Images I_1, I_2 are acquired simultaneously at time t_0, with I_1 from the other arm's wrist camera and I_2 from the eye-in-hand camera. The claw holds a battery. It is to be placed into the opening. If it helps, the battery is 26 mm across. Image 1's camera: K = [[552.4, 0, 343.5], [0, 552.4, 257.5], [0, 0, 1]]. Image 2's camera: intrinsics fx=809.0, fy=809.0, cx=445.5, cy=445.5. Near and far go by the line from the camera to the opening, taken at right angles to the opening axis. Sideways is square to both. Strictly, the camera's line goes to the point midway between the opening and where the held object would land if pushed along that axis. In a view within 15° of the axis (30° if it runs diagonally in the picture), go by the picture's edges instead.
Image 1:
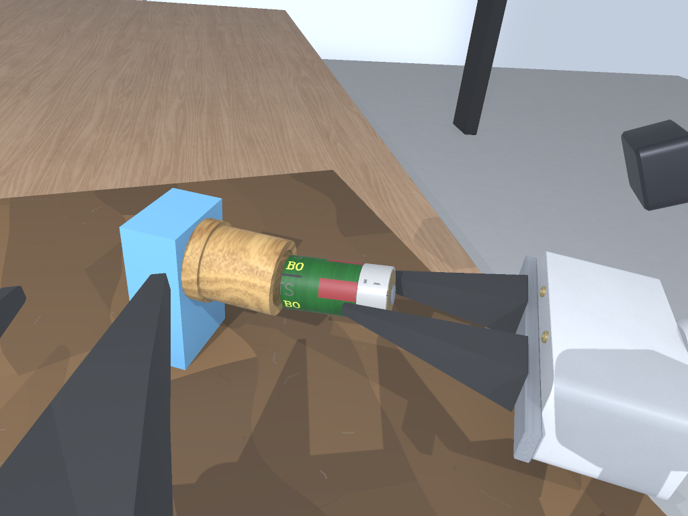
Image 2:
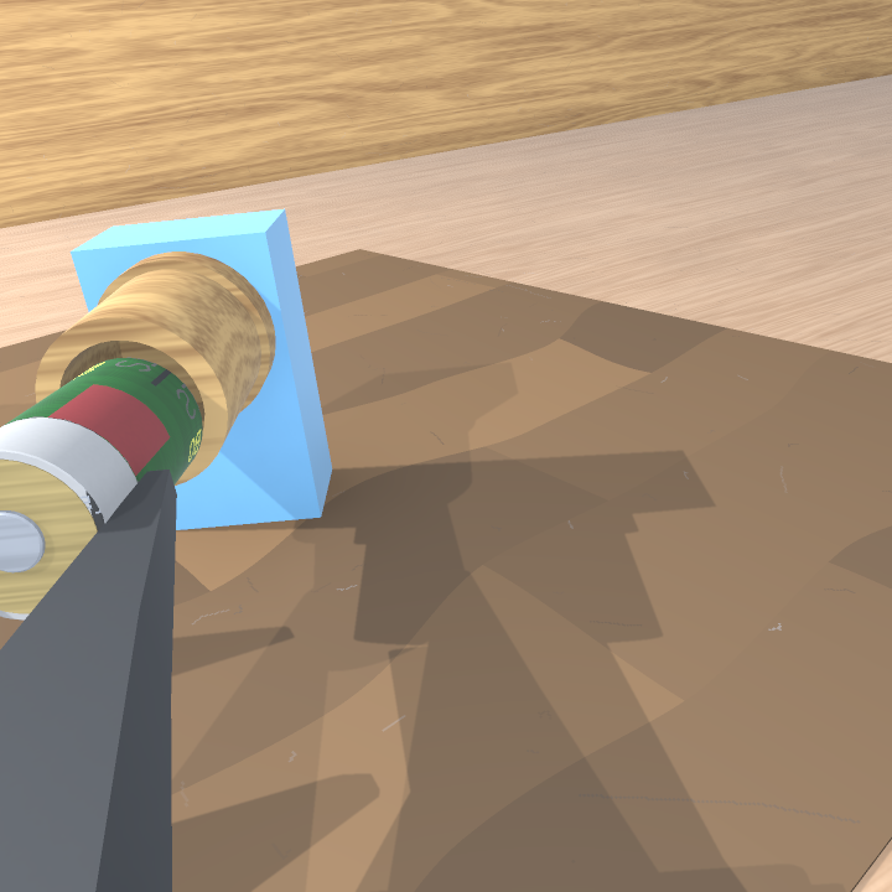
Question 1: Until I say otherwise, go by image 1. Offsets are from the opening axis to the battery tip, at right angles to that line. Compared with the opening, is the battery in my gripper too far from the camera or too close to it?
It's too far from the camera.
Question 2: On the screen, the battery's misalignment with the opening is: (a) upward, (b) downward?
(b) downward
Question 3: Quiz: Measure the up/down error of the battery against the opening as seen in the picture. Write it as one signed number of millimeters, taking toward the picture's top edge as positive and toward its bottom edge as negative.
-1 mm
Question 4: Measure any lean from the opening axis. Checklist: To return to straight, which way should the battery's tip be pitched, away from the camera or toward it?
The tip should be pitched 3° toward the camera.
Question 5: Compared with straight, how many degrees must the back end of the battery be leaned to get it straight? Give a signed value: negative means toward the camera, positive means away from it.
+3°
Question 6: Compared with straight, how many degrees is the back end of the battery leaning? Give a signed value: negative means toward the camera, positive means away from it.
-3°
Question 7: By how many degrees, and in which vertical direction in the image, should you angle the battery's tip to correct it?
6° up
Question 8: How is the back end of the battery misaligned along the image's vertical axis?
Tilted up
